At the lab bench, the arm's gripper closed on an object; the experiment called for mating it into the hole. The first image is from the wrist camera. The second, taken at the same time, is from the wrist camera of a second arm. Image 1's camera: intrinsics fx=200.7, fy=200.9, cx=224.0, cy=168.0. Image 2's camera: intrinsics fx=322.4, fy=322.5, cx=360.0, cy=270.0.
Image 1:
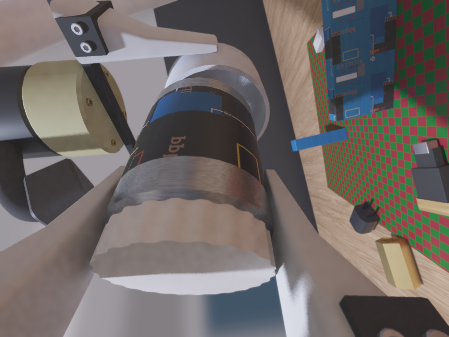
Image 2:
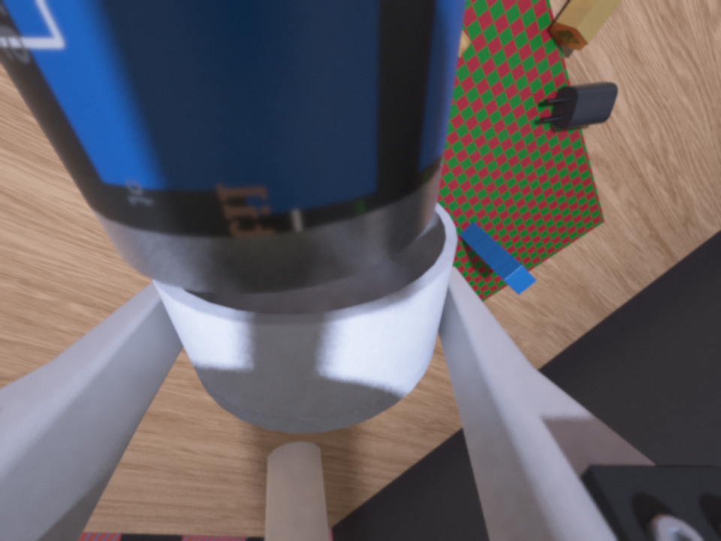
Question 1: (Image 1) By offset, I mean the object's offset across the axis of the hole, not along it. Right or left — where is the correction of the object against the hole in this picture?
Right
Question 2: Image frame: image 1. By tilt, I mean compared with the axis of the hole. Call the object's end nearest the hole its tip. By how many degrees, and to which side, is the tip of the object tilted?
3° to the right
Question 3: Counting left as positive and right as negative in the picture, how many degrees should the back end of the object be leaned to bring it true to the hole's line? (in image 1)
-3°
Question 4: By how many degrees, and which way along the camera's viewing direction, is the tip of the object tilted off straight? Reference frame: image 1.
2° away from the camera
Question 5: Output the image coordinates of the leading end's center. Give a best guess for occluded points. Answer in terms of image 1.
[203, 126]
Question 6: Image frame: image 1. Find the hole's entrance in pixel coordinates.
[215, 120]
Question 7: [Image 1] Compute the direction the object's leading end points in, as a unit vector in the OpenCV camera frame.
[-0.01, -0.74, 0.67]
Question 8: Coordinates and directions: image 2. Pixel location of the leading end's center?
[286, 199]
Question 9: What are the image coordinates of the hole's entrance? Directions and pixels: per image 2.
[309, 220]
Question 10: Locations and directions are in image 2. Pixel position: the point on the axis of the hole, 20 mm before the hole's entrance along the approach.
[302, 139]
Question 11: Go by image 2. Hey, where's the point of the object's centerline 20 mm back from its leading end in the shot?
[267, 97]
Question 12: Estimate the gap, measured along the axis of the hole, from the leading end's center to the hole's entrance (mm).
9.4 mm
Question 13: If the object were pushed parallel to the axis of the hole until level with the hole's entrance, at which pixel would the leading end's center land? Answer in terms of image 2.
[291, 236]
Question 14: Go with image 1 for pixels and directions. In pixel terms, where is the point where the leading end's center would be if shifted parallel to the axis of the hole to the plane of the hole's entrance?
[203, 117]
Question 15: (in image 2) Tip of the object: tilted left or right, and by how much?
Right by 2°
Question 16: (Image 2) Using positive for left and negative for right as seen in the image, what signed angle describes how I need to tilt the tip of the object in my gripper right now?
2°
